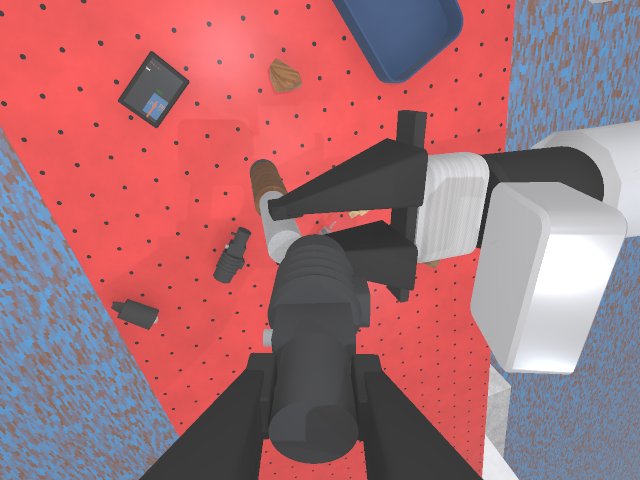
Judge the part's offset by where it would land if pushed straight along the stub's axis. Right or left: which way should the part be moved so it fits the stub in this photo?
left

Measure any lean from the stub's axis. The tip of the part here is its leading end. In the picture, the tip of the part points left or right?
right

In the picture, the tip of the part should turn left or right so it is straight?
left

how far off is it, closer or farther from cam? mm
farther, 9.1 mm

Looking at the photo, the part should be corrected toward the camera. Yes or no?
Yes

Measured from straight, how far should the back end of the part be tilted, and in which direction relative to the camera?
6°, away from the camera
